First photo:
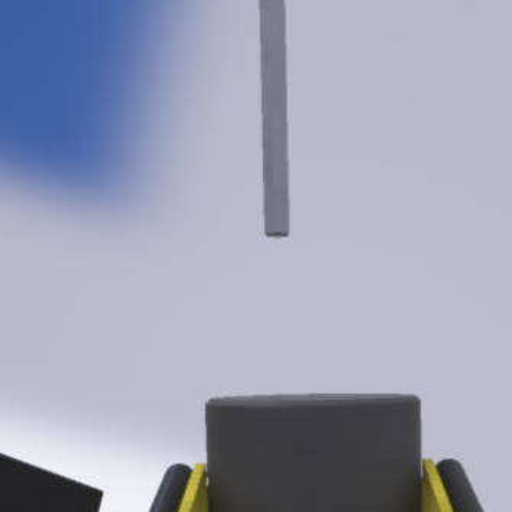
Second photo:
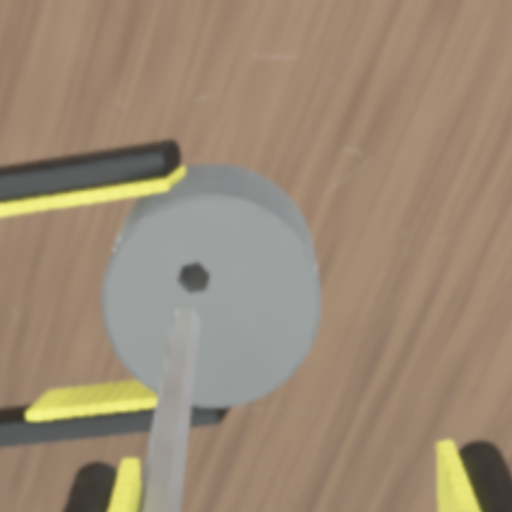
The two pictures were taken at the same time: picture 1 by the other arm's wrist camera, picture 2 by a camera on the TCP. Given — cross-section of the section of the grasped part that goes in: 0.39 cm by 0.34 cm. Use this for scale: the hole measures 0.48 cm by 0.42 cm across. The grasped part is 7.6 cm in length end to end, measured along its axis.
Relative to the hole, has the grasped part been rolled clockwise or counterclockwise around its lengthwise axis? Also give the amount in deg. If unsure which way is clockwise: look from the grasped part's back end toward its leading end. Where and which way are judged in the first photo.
clockwise, 8°

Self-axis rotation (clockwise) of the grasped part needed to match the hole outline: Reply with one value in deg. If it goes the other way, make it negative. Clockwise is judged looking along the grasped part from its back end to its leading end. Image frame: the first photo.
-8

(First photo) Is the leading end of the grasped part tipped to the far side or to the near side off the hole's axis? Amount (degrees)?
0°
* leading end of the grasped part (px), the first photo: (277, 236)
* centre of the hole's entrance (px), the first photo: (283, 397)
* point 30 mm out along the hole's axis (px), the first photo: (279, 190)
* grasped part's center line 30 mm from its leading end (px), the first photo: (272, 22)
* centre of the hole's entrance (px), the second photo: (193, 278)
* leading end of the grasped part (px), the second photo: (185, 320)
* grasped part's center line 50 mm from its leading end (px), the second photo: (166, 458)
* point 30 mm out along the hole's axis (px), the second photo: (185, 337)
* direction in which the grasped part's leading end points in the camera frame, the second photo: [-0.02, -0.33, 0.94]
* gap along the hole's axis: 23.5 mm
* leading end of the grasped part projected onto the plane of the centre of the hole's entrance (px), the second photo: (192, 276)
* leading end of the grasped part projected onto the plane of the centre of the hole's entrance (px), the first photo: (280, 397)
